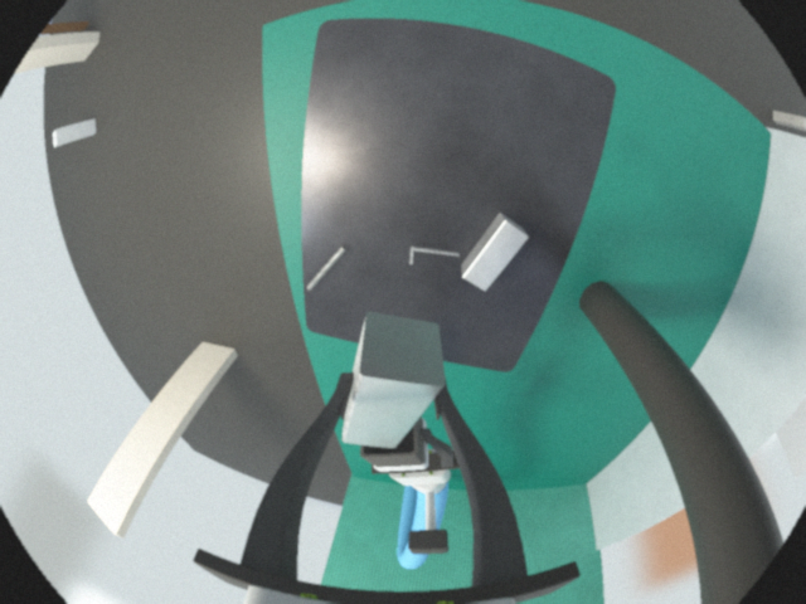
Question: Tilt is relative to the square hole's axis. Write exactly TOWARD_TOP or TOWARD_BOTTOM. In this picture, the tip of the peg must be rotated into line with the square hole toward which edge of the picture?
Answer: TOWARD_TOP

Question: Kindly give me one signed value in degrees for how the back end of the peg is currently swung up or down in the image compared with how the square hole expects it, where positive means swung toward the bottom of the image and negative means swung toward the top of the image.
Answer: -2°

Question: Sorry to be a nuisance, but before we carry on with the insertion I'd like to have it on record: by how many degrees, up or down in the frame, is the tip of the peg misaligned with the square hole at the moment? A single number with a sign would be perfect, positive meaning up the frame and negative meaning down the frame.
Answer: -2°

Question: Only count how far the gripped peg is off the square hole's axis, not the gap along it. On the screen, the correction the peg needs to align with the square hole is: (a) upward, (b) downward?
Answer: (b) downward

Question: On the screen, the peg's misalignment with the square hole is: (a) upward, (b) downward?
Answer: (a) upward

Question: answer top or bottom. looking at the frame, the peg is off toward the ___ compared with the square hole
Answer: top

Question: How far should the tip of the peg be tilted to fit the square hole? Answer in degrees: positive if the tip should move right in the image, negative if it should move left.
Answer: +27°

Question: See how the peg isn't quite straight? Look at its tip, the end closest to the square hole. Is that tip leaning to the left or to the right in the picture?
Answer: Left

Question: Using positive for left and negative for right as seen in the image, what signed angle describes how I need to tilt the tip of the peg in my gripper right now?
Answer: -27°

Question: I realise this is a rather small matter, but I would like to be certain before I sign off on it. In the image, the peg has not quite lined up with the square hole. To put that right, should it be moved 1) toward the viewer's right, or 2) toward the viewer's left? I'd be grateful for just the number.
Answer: 1
